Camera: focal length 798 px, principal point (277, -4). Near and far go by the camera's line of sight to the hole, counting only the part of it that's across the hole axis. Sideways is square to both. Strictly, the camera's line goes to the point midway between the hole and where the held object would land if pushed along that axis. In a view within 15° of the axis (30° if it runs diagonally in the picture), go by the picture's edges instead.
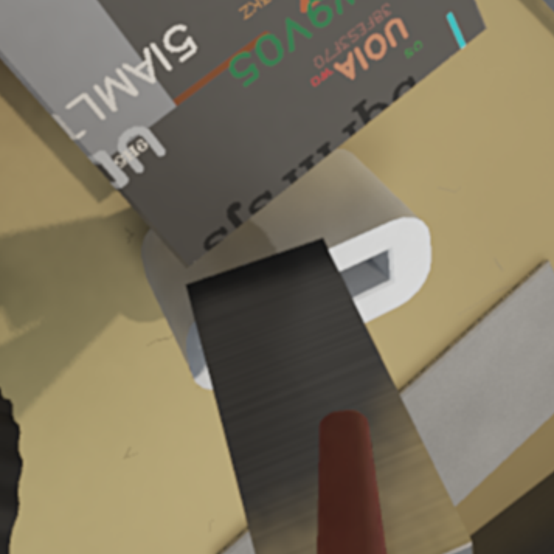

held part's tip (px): (258, 275)
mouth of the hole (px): (336, 292)
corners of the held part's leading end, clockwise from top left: (185, 283), (322, 236), (327, 267), (193, 313)
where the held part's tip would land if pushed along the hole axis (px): (248, 259)
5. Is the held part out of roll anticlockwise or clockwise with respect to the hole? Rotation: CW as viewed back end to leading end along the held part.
anticlockwise
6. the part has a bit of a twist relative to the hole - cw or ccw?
ccw
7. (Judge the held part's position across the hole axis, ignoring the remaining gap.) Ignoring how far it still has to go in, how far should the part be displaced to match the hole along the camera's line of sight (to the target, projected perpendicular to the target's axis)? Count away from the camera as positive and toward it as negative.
+17.0 mm
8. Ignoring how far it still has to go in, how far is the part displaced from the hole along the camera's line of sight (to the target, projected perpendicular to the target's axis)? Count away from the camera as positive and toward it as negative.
-17.0 mm
